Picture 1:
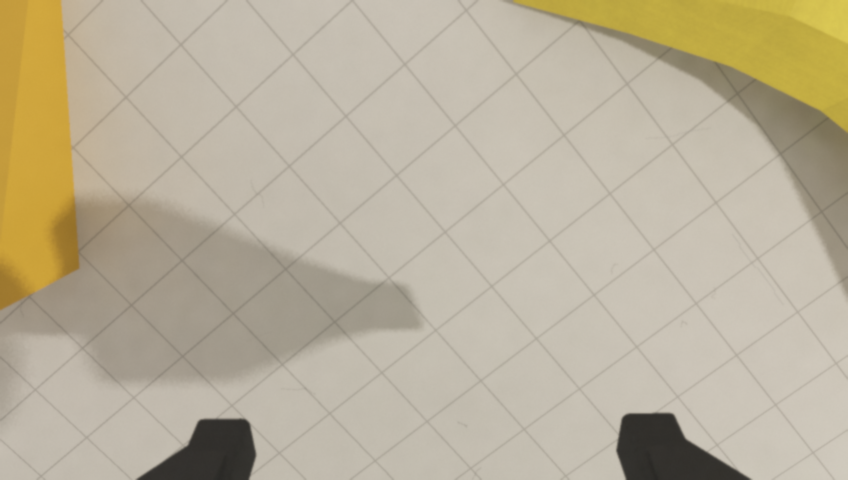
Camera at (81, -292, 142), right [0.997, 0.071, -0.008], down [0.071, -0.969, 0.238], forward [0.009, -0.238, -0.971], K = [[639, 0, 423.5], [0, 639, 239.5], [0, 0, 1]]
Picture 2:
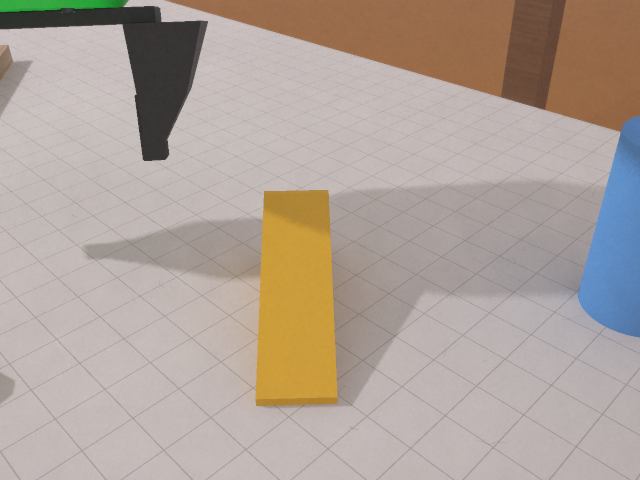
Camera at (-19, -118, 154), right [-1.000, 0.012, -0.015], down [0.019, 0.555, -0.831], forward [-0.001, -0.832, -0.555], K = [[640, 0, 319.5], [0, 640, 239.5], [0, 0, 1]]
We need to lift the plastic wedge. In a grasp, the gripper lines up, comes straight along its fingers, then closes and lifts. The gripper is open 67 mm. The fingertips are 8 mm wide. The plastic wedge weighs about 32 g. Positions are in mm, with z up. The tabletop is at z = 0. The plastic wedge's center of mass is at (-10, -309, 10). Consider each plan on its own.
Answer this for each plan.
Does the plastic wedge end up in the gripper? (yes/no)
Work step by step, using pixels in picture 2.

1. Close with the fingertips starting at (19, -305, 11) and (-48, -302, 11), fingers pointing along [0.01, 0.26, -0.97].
Open fingertips: (218, 282) and (402, 284)
Their height above the table: 11 mm
Way in: clear.
The fingers overlap it by 11 mm from their tips.
Width at the pads: 25 mm
Once gripped, the pads press on it head-on.
Weight: about 32 g
Center of mass: (297, 276)
The pads can hold that.
Answer: yes

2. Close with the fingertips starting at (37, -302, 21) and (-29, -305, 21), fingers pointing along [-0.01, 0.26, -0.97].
Open fingertips: (161, 267) and (350, 258)
Their height above the table: 21 mm
Way in: clear.
The fingers overlap it by 1 mm from their tips.
They meet a corner or a slope.
That's too steep for friction to hold.
Answer: no

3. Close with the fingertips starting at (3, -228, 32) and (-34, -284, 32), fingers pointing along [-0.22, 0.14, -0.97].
Open fingertips: (236, 404) and (366, 267)
Their height above the table: 32 mm
Way in: clear.
Between the pads: nothing. They close 28 mm short of it.
Answer: no

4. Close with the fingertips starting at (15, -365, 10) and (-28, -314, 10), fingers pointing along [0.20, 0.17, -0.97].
Open fingertips: (242, 201) and (344, 267)
Their height above the table: 10 mm
Way in: clear.
The fingers overlap it by 21 mm from their tips.
They meet a corner or a slope.
That's too steep for friction to hold.
Answer: no

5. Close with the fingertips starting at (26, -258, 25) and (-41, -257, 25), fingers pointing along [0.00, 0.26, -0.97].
Open fingertips: (168, 342) and (396, 339)
Their height above the table: 25 mm
Way in: clear.
Between the pads: nothing. They close 34 mm to the side of it.
Answer: no

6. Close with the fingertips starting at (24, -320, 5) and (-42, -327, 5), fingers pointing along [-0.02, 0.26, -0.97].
Open fingertips: (210, 270) and (379, 258)
Their height above the table: 5 mm
Way in: clear.
The fingers overlap it by 26 mm from their tips.
Width at the pads: 25 mm
Once gripped, the pads press on it head-on.
Weight: about 32 g
Center of mass: (297, 276)
The pads can hold that.
Answer: yes

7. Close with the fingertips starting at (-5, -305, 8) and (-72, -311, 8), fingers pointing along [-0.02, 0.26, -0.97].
Open fingertips: (283, 288) and (460, 274)
Their height above the table: 8 mm
Way in: a finger hits the plastic wedge at (276, 245).
Answer: no

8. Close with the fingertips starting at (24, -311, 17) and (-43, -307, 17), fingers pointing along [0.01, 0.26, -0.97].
Open fingertips: (204, 260) and (385, 262)
Their height above the table: 17 mm
Way in: clear.
The fingers overlap it by 7 mm from their tips.
Width at the pads: 25 mm
Once gripped, the pads press on it head-on.
Weight: about 32 g
Center of mass: (297, 276)
The pads can hold that.
Answer: yes
